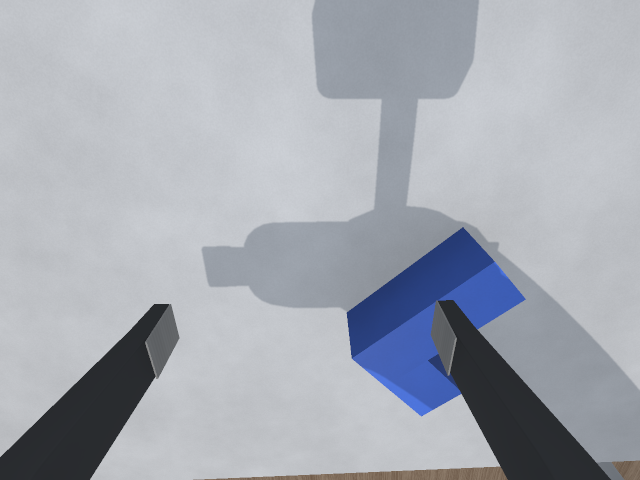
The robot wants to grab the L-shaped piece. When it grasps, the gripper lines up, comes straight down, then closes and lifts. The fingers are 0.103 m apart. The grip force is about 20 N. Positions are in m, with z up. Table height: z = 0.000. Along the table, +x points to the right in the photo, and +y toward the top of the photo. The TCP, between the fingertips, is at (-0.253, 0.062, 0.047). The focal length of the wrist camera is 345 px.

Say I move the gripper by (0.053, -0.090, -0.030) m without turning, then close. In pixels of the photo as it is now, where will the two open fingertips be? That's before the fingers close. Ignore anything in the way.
(311, 409) and (485, 407)

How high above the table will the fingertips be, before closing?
0.017 m

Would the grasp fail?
Yes

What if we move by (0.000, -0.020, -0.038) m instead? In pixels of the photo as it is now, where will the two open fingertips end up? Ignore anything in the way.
(209, 304) and (406, 302)

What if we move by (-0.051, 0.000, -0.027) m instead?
(89, 284) and (307, 281)

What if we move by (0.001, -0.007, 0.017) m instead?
(165, 368) and (447, 364)

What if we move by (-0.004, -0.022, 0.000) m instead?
(175, 362) and (415, 359)
